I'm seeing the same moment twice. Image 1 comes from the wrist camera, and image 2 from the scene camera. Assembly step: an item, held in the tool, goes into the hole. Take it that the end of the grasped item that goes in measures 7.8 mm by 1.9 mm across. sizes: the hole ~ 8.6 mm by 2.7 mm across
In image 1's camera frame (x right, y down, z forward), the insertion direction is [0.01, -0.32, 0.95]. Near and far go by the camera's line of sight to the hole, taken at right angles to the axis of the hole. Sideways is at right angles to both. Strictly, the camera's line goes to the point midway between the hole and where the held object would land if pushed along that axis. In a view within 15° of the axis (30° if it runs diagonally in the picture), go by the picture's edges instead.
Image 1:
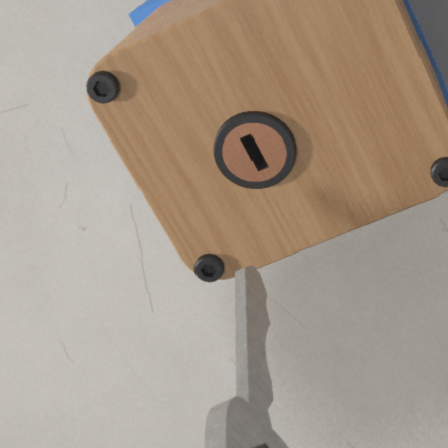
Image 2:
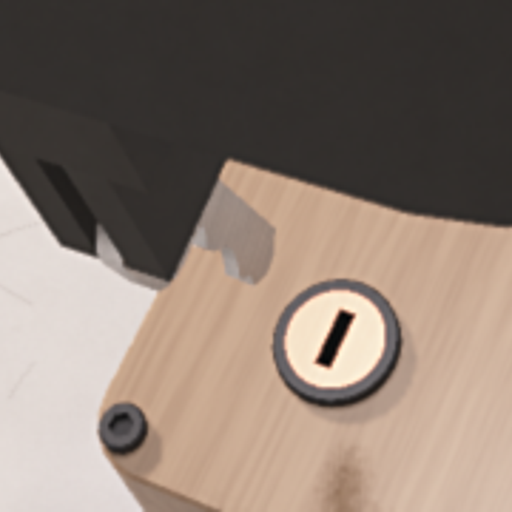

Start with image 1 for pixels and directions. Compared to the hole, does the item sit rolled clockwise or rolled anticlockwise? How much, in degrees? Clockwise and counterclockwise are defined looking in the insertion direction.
anticlockwise, 2°
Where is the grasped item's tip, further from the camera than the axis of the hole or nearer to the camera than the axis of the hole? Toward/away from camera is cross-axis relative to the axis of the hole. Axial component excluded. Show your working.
Image 1: tip at (251, 271), hole at (254, 152)
Image 2: tip at (263, 261), hole at (335, 338)
Let g be the gap along the axis, d the offset away from image 1's camera, and s the offset to the right in image 1
s ≈ 5.0 mm
In image 1 it looks 19.3 mm out along the axis: 0.42 g + 0.91 d - 0.03 s = 19.3
In image 2 it looks -4.0 mm across the axis (right is positive): -1.0 d + 0.04 s = -4.0
Solving: g = 37.2 mm, d = 4.2 mm
So: further
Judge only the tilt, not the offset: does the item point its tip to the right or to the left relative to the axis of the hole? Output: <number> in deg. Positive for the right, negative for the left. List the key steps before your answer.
Tip at (251, 271)
30 mm back along its center line: (257, 429)
If it were straight, that would be at (223, 399)
The difference has a component of 41.2 px to the right
At about 7.57 px/mm, that's 41.2 / 7.57 = 5.4 mm
Its back end leans asin(5.4 / 30) = 10° that way, so its tip points to the left
So: -10
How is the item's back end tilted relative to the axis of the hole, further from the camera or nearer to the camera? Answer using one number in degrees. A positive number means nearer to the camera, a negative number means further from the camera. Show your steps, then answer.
Tip at (251, 271)
30 mm back along its center line: (257, 429)
If it were straight, that would be at (223, 399)
The difference has a component of 26.6 px further from the camera
At about 6.12 px/mm, that's 26.6 / 6.12 = 4.3 mm
Its back end leans asin(4.3 / 30) = 8° that way, so its tip points nearer to the camera
So: -8
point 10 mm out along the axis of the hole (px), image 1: (248, 172)
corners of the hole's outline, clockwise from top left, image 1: (239, 138), (251, 133), (268, 167), (257, 171)
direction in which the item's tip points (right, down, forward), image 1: [-0.13, -0.49, 0.86]
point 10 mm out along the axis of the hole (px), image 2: (321, 307)
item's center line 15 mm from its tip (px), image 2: (230, 234)
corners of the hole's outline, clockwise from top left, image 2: (339, 307), (356, 314), (330, 370), (313, 363)
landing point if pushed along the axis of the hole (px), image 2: (322, 384)
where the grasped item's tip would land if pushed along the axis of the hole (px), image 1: (272, 175)
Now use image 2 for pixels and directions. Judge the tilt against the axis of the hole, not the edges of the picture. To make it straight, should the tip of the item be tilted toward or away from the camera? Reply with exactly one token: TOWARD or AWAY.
TOWARD
